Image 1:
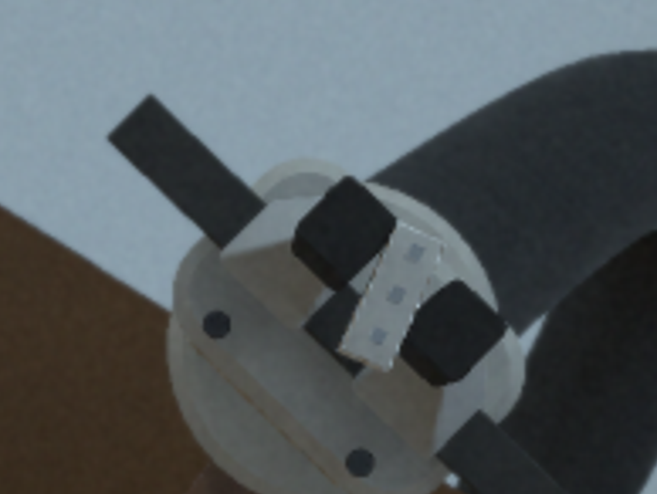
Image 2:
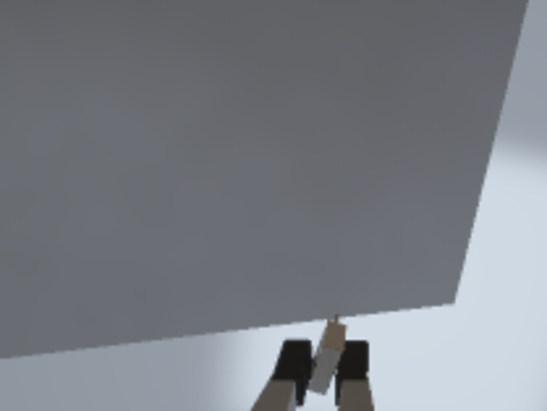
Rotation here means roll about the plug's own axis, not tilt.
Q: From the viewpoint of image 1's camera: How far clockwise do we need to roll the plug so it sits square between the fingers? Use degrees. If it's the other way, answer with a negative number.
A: 20

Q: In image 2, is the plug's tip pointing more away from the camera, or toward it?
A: Away

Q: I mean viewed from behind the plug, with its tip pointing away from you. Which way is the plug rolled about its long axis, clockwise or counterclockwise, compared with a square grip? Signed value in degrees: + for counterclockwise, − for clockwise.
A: -20
